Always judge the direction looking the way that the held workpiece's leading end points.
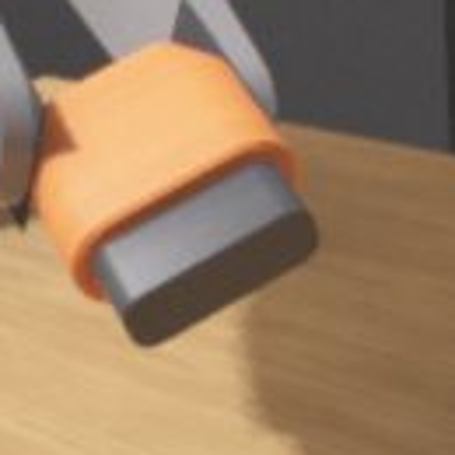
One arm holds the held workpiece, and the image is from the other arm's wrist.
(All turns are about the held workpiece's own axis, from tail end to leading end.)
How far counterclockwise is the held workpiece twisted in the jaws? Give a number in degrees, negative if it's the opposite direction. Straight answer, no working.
-31
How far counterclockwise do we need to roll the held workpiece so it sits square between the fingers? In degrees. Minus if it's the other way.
31
